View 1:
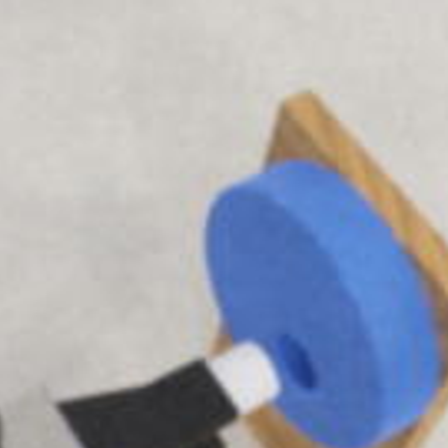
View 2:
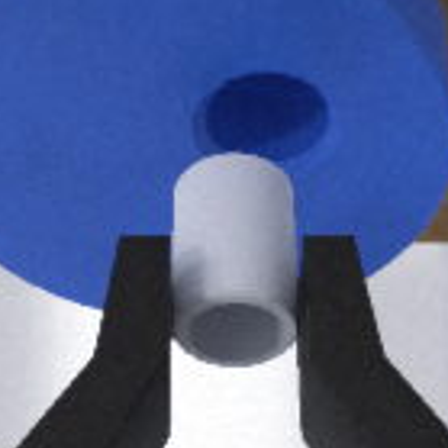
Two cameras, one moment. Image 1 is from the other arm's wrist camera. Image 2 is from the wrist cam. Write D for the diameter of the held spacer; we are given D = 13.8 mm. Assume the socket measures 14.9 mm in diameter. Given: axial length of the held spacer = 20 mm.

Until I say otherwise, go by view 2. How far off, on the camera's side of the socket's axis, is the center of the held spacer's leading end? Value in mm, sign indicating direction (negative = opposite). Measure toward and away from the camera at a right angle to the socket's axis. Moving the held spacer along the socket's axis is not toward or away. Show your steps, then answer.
View 2: leading end at (233, 195), socket at (266, 128)
View 1: leading end at (259, 369), socket at (293, 364)
Let g be the gap along the axis, d the offset away from view 2's camera, and s the offset to the right in view 2
s ≈ -3.8 mm
In view 2 it looks 7.7 mm out along the axis: 0.71 g + 0.71 d + 0.01 s = 7.7
In view 1 it looks -2.7 mm across the axis (down is positive): -0.95 d + 0.31 s = -2.7
Solving: g = 9.3 mm, d = 1.6 mm
Answer: -1.6
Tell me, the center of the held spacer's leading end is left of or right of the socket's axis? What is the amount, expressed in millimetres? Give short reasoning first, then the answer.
Leading end at (233, 195), socket at (266, 128)
Gap along the axis ≈ 9.3 mm
Pushed straight in, it lands at (234, 137)
Its miss has a component of 31.5 px left
Scale that way ≈ 8.37 px/mm
Offset = 31.5 / 8.37 = 3.8 mm
Answer: left, 3.8 mm
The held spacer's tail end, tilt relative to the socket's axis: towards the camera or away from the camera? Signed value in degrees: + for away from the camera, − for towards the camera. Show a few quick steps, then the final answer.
Leading end at (233, 195)
10 mm back along its center line: (234, 262)
If it were straight, that would be at (231, 262)
The difference has a component of 0.7 px towards the camera
At about 5.69 px/mm, that's 0.7 / 5.69 = 0.1 mm
Its tail end leans asin(0.1 / 10) = 1° that way, so its leading end points away from the camera
Answer: -1
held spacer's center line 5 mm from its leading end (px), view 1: (242, 379)
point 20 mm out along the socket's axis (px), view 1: (223, 402)
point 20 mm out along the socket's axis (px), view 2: (265, 258)
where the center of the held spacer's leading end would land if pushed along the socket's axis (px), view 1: (292, 351)
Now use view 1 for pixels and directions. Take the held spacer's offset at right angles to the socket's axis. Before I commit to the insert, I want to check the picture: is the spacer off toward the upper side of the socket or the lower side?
It's off toward the upper side in the picture.
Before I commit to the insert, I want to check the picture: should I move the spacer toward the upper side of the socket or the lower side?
Move it toward the lower side in the picture.
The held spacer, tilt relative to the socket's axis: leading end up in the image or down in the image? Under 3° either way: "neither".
neither
